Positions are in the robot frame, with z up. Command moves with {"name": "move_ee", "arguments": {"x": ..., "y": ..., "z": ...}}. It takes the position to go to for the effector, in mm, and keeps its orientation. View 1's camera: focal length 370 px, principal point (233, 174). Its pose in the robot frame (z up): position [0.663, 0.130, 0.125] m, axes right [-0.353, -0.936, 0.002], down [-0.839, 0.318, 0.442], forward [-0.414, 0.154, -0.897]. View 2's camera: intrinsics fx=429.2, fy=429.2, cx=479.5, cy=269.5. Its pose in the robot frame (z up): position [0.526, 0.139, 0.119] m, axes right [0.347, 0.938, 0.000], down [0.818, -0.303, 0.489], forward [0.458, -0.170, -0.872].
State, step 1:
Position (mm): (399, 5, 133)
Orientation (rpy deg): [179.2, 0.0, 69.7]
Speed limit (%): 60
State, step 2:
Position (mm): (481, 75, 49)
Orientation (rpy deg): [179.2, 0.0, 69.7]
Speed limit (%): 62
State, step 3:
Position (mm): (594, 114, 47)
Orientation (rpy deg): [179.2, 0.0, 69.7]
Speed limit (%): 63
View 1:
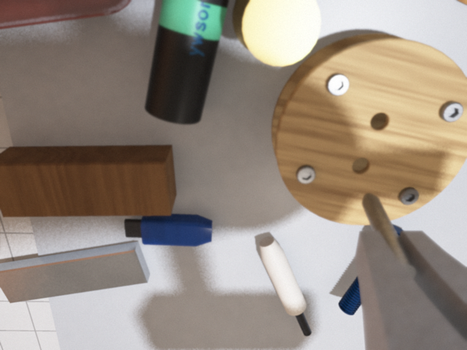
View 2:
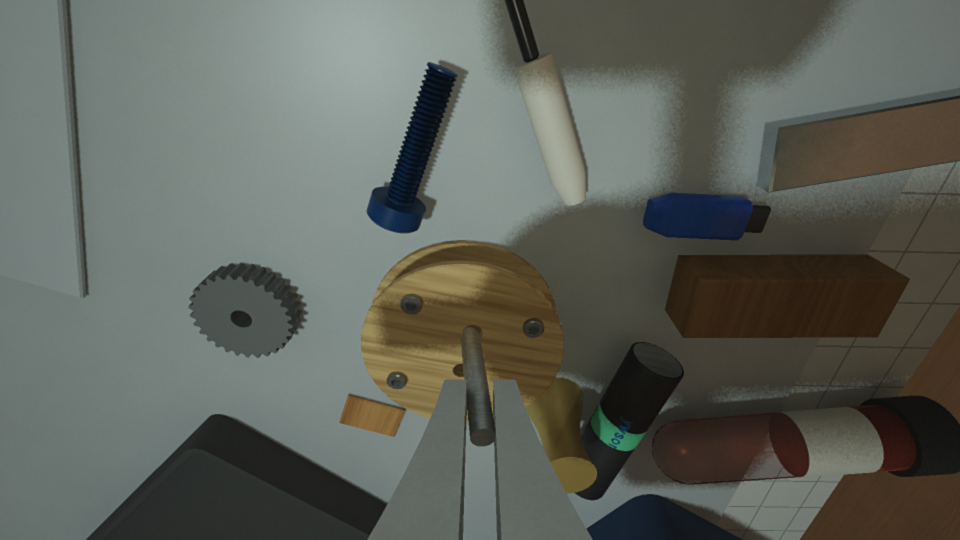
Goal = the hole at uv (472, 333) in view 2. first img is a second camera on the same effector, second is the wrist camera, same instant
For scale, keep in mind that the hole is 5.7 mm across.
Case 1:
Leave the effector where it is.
{"name": "move_ee", "arguments": {"x": 594, "y": 114, "z": 47}}
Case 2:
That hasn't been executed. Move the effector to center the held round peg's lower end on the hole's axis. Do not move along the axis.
{"name": "move_ee", "arguments": {"x": 601, "y": 112, "z": 47}}
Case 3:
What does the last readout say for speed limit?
63%
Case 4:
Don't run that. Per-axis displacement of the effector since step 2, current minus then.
(113, 39, -2)
